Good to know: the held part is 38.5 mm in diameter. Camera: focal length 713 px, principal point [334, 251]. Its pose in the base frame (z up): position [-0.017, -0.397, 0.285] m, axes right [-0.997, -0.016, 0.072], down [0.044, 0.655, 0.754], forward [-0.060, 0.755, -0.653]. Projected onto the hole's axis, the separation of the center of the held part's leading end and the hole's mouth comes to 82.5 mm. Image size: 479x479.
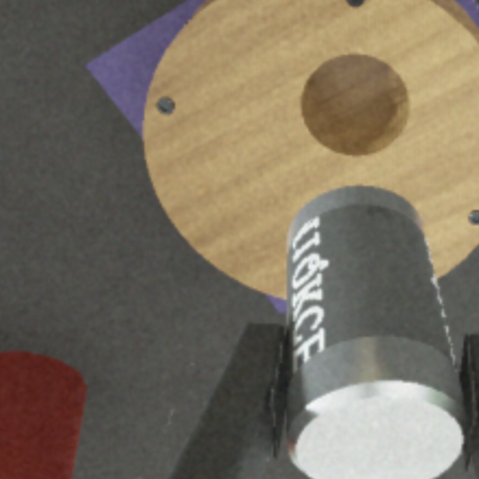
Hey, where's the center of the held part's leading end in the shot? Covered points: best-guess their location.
[355, 237]
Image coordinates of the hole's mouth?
[355, 107]
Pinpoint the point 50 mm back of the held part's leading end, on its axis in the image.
[371, 376]
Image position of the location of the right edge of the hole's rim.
[409, 112]
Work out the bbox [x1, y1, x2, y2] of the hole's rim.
[301, 54, 409, 155]
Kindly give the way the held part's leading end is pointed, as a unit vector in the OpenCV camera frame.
[-0.05, -0.65, 0.76]
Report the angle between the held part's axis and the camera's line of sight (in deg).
40°
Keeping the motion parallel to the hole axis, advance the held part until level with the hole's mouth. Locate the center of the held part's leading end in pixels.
[366, 115]
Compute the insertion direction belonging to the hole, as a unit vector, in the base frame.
[-0.15, 0.24, -0.96]
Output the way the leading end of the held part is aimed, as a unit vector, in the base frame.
[-0.03, 0.15, -0.99]
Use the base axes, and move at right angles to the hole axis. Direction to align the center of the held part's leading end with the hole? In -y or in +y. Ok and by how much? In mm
-y, 3 mm
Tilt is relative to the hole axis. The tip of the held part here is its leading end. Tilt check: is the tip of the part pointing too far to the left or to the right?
left
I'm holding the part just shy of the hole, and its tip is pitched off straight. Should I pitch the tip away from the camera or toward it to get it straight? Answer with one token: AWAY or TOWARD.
AWAY
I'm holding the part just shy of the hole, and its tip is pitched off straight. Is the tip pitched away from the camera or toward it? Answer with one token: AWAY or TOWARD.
TOWARD
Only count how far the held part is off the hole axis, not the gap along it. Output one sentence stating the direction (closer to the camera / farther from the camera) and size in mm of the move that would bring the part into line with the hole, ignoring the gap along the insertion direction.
Move it 3 mm closer to the camera.
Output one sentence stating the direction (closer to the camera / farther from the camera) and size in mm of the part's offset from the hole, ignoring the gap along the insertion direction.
The part is 3 mm farther from the camera.
